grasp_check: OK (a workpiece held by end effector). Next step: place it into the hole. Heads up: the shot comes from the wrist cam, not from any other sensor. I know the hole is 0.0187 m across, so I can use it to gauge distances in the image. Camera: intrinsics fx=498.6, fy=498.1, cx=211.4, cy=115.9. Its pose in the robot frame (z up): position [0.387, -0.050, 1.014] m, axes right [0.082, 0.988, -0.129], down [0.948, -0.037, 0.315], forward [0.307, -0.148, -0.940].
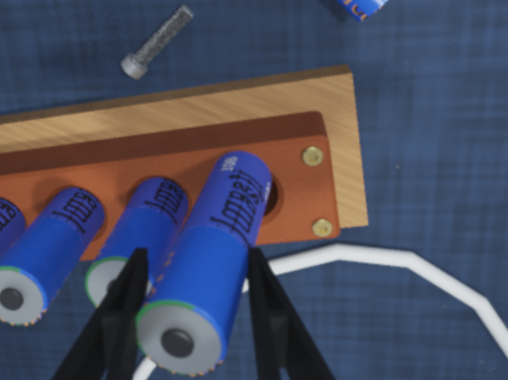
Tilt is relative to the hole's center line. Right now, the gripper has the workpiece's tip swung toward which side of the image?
Right

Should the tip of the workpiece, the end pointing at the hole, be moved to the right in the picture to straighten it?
No

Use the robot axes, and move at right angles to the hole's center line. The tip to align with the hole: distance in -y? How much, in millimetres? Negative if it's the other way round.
-1

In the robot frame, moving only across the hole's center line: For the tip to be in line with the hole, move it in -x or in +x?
+x

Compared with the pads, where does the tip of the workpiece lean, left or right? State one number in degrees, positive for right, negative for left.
14

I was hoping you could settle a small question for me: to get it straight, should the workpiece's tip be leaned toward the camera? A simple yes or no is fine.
No

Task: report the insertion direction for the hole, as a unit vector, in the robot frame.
[0.00, 0.00, -1.00]

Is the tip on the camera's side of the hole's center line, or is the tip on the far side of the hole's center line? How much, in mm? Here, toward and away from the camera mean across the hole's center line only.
camera's side, 7 mm

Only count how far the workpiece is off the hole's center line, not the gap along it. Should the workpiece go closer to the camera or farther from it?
Farther
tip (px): (241, 177)
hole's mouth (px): (248, 196)
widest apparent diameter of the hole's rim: 60 px
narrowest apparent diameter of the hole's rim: 53 px
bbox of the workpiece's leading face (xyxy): [212, 150, 271, 203]
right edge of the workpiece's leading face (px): (271, 184)
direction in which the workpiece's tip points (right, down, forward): [0.24, -0.36, 0.90]
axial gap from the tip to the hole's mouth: 2 mm
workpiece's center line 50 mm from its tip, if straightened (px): (224, 279)
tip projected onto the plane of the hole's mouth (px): (242, 174)
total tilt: 7°
